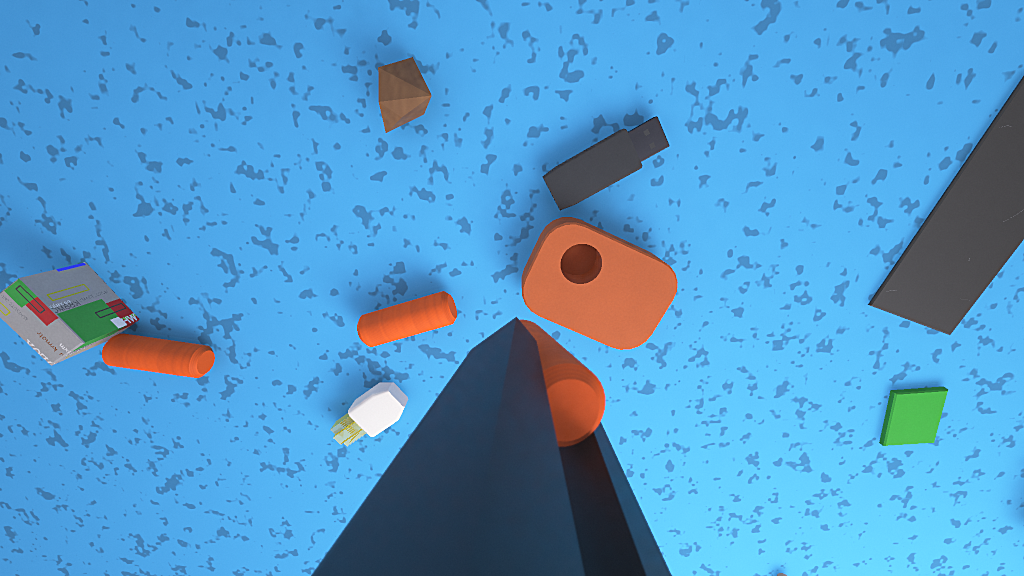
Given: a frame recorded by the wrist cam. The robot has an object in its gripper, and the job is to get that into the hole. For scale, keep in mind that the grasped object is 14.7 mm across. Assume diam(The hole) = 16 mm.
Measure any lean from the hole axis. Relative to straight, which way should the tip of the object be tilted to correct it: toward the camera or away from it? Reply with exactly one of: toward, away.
toward

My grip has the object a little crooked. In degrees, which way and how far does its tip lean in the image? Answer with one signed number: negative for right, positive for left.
14°

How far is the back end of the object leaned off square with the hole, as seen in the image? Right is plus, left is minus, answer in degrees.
14°

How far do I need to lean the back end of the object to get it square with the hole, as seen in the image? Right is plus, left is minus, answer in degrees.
-14°

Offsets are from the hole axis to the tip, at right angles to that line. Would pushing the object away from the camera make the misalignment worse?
Yes

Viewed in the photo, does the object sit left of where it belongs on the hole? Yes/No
Yes
